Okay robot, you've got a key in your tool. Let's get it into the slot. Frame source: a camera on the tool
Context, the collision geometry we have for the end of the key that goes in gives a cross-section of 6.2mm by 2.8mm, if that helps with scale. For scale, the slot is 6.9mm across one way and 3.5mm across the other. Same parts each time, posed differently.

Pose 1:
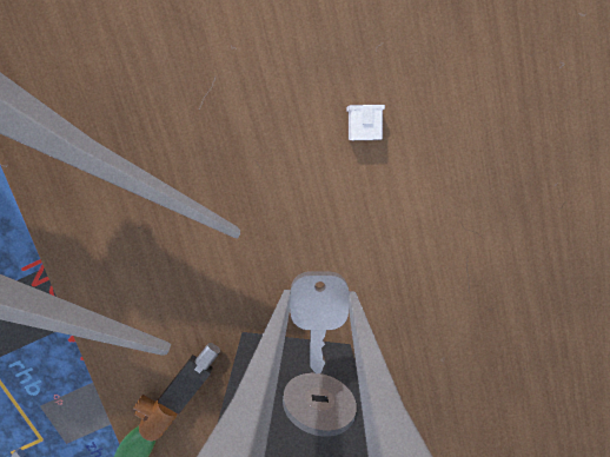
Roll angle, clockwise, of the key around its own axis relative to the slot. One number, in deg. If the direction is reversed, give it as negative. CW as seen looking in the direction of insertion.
1

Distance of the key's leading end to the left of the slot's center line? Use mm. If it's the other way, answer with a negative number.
2.7

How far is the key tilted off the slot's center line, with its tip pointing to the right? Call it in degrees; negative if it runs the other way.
8

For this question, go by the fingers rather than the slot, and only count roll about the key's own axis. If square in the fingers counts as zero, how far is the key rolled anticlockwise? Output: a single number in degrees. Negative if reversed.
4

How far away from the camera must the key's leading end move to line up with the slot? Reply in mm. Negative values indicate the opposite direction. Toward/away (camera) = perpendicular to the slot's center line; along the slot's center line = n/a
7.7
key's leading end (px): (318,371)
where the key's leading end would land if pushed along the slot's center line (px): (310,411)

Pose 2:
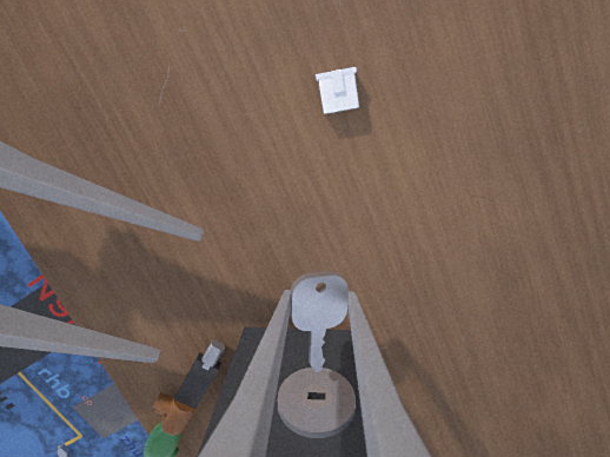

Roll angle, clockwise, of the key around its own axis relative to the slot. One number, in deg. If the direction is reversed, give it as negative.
-18

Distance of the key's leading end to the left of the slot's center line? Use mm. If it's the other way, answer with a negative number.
-0.1

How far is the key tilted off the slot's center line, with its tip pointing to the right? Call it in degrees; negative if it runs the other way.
0

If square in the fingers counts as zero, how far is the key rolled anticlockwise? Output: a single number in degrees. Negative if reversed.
18

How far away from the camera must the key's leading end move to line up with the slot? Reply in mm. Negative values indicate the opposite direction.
-2.1
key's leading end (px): (317,368)
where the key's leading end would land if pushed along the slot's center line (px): (316,391)

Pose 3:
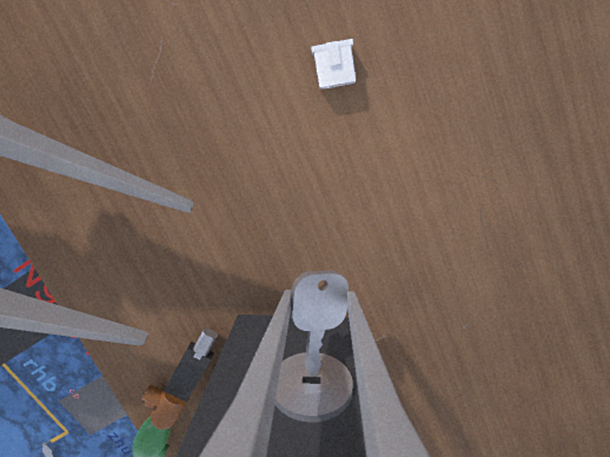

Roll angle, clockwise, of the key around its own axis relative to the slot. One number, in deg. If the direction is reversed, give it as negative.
-21

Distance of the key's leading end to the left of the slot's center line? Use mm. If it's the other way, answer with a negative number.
-0.5

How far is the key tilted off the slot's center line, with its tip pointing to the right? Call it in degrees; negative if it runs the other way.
-4

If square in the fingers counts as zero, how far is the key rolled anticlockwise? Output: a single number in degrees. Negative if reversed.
21

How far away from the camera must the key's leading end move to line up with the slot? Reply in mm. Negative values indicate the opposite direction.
-2.6
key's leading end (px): (312,374)
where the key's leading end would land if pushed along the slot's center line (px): (312,375)

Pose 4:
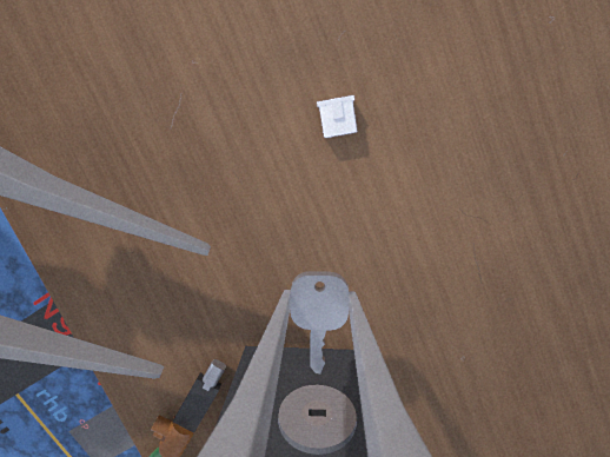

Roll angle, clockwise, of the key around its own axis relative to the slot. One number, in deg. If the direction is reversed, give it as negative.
0

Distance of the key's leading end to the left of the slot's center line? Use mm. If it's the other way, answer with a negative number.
0.0

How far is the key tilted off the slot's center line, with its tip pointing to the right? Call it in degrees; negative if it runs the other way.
0

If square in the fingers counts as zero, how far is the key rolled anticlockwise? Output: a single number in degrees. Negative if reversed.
0

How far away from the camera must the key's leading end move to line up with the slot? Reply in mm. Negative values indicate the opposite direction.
0.0
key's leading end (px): (318,371)
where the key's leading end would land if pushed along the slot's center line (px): (317,412)

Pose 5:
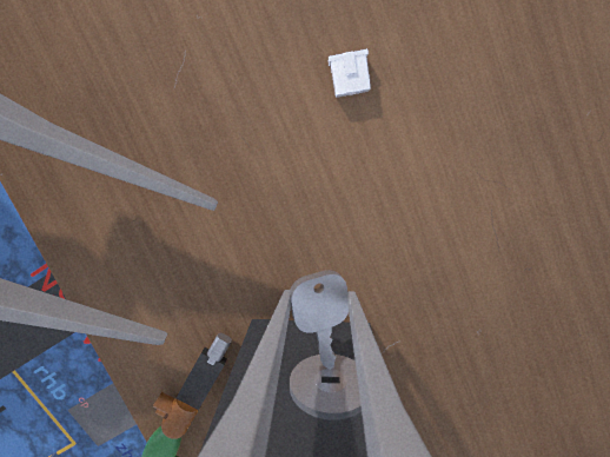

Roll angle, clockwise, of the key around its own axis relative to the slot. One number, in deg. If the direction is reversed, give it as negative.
-18

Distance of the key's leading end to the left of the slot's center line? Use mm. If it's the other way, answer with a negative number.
0.3

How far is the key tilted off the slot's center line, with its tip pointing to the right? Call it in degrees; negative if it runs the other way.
9

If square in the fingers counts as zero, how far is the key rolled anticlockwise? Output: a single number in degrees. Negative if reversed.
19

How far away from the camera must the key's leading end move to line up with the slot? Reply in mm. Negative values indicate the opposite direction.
-7.1
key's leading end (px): (330,366)
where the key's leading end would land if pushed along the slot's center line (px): (330,367)

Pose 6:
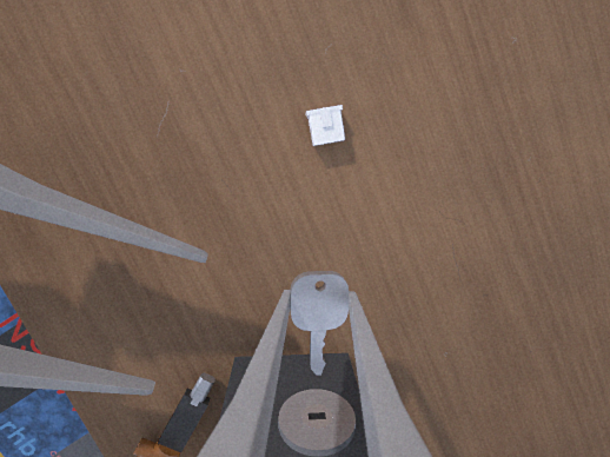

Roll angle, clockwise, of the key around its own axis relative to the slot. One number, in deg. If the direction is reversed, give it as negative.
-4

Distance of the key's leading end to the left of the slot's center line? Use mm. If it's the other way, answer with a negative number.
-0.2

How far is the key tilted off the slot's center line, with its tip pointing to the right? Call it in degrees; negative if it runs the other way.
0

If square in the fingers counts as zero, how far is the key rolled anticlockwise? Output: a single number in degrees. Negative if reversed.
10

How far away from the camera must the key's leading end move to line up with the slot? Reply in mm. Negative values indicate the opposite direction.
2.5
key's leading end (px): (318,372)
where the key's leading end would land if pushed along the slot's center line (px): (317,421)

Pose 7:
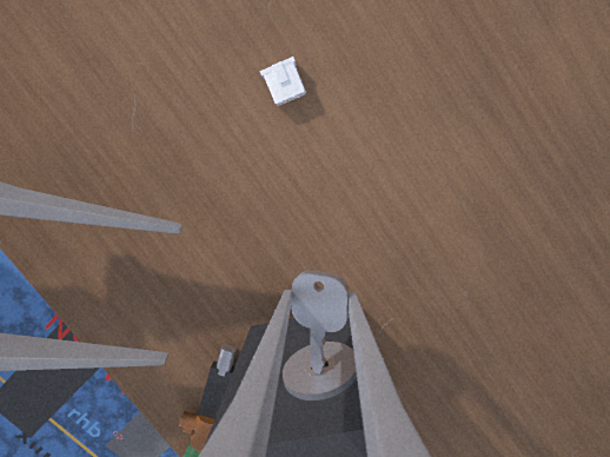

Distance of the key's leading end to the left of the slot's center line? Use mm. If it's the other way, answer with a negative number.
0.9

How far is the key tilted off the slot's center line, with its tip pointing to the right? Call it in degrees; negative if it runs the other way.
-12

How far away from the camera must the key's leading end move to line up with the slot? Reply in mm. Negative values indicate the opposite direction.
4.4
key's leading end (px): (318,371)
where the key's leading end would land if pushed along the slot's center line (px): (319,372)

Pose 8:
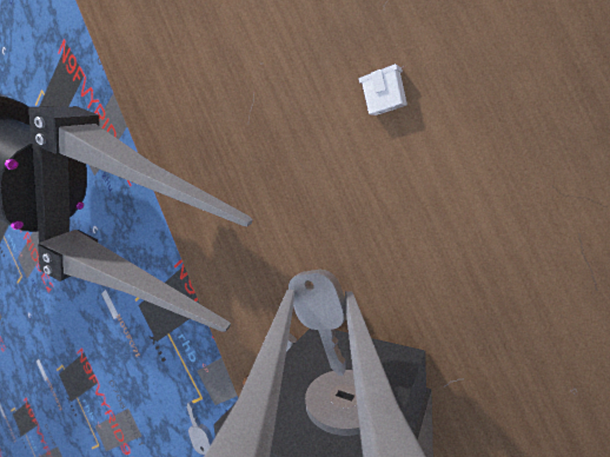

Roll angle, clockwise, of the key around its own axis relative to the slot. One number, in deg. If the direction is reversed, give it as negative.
3

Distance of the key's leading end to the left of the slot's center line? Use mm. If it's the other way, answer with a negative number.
0.6

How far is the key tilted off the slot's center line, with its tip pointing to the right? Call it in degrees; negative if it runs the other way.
15

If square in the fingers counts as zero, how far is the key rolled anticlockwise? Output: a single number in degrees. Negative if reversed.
-32

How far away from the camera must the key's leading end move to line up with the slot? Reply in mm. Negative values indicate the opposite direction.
1.5
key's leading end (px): (342,373)
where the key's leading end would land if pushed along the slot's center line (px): (343,398)
